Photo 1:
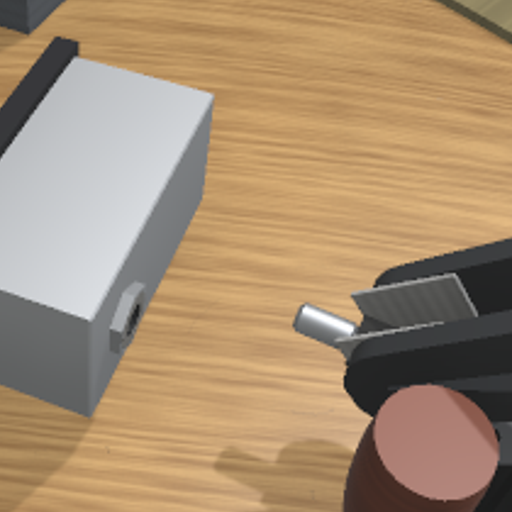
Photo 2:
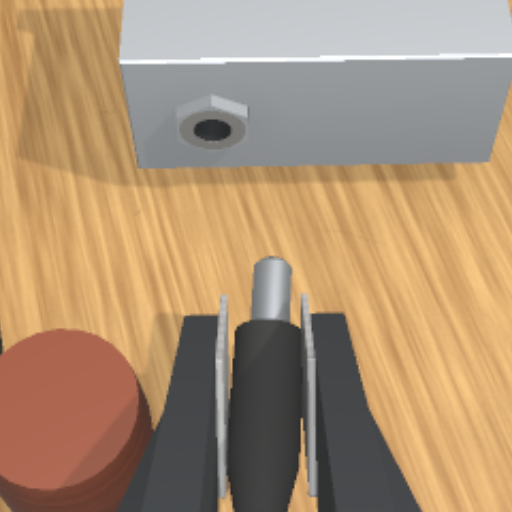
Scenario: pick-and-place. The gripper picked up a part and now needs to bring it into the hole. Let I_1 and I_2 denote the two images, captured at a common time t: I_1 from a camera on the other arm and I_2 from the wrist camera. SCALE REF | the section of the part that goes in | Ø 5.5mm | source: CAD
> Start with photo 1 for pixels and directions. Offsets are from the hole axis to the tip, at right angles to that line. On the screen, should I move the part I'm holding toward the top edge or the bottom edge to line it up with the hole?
bottom

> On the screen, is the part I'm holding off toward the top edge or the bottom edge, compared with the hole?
top

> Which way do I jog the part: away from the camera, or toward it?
toward
